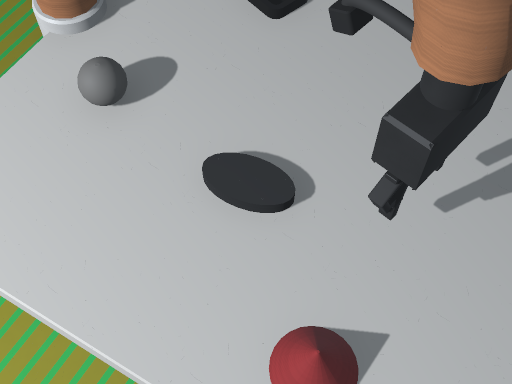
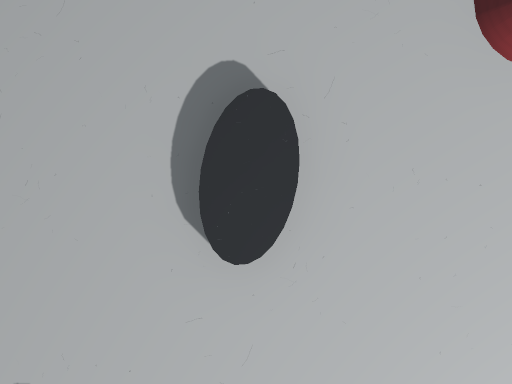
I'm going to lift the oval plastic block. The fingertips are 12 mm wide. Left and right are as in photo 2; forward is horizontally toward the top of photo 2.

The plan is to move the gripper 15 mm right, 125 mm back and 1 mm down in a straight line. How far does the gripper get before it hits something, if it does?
All the way
